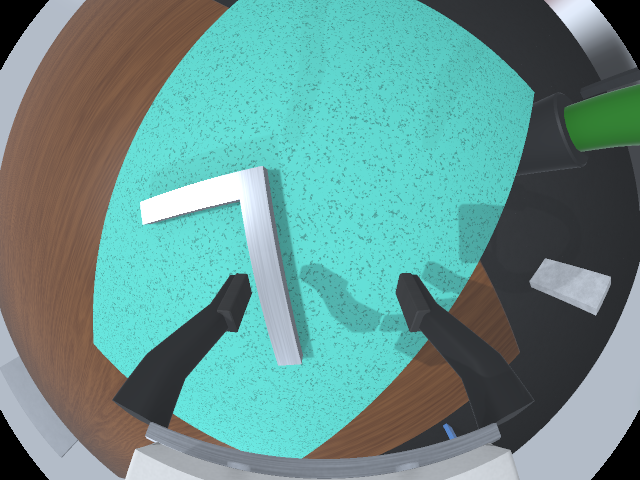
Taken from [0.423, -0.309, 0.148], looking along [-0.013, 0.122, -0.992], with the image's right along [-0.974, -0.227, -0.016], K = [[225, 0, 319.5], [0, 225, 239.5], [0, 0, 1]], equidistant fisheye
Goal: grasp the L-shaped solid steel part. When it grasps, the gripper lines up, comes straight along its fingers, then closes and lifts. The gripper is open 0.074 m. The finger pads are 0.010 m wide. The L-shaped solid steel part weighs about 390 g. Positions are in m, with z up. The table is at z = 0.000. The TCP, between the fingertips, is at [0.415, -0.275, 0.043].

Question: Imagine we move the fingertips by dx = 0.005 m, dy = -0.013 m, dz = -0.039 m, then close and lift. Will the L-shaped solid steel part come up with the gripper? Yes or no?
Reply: No

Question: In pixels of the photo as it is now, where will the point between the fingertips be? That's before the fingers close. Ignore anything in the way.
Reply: [321, 245]

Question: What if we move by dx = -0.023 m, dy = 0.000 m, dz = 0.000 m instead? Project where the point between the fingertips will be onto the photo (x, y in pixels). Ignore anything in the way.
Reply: [368, 294]

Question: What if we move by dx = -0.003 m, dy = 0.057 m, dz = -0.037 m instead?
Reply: [310, 340]

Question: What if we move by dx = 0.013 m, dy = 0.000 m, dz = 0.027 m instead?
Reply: [289, 300]

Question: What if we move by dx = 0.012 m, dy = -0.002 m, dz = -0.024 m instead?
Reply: [303, 264]

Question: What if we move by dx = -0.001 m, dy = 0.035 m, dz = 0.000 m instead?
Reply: [310, 343]

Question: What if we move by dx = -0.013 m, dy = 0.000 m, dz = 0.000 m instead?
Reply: [350, 291]

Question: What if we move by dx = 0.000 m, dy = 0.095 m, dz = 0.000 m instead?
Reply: [290, 410]

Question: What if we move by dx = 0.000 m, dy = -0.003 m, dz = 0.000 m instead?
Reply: [324, 279]
